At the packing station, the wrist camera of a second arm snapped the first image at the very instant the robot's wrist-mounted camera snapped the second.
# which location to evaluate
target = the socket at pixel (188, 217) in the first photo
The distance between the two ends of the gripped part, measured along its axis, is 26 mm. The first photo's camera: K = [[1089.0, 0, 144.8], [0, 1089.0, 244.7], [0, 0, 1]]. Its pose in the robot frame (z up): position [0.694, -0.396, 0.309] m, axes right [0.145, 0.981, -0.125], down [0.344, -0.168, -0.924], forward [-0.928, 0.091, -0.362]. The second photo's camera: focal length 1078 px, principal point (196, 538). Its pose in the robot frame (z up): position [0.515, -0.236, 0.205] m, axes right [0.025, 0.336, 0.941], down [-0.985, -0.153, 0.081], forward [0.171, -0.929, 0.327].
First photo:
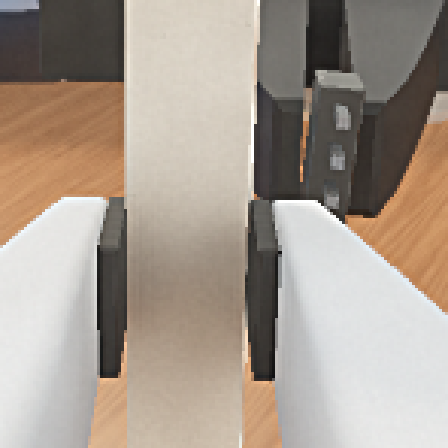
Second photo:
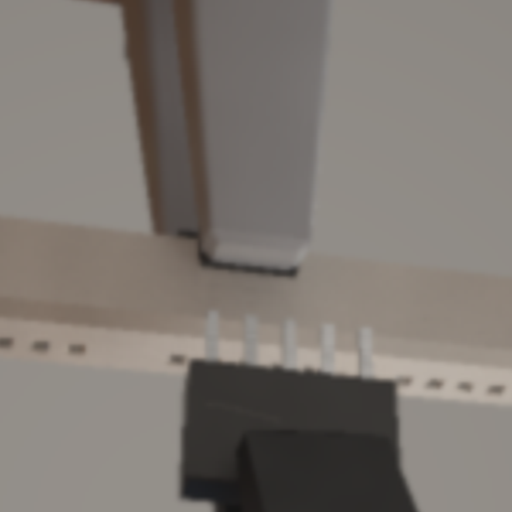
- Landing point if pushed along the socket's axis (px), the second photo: (286, 292)
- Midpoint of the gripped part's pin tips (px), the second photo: (289, 323)
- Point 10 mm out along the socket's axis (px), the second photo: (248, 424)
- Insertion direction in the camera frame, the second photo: [-0.03, -0.90, 0.43]
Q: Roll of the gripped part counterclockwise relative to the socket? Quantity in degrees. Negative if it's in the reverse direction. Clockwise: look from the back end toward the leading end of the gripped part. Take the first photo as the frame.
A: 4
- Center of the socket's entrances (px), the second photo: (244, 366)
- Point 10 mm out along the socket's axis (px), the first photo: (195, 193)
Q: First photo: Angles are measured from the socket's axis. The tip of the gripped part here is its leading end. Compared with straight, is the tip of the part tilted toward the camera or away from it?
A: The tip is tilted 4° toward the camera.
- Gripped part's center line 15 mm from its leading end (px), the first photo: (327, 175)
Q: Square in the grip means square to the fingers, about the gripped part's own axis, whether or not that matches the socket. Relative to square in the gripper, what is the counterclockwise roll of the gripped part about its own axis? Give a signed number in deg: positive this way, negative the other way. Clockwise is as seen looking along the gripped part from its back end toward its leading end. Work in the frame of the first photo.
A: 4
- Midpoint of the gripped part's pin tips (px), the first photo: (331, 201)
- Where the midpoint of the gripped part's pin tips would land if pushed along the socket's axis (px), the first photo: (333, 214)
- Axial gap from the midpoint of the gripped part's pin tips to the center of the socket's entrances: 5.0 mm
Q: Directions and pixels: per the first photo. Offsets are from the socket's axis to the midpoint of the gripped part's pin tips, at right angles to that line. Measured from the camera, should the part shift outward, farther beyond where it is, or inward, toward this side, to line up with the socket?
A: Outward
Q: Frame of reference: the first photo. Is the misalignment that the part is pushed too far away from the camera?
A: No
